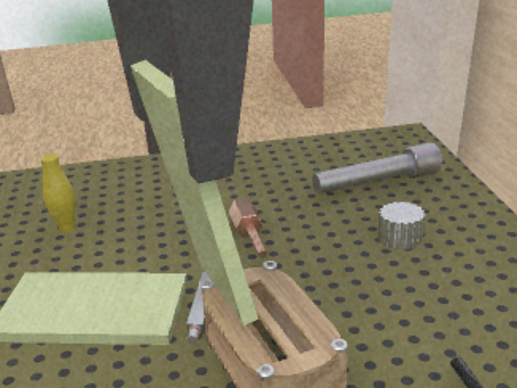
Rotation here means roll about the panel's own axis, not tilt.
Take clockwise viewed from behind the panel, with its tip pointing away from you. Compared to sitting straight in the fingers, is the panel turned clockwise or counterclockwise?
Clockwise
